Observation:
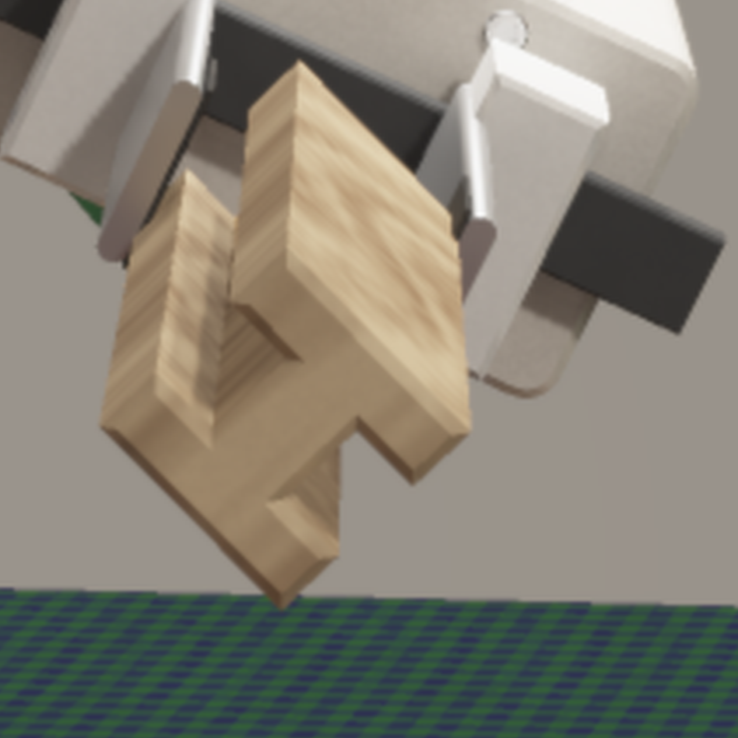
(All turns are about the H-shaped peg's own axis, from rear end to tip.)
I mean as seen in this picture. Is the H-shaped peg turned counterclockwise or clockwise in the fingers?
Clockwise

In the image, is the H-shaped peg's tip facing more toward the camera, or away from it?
Toward
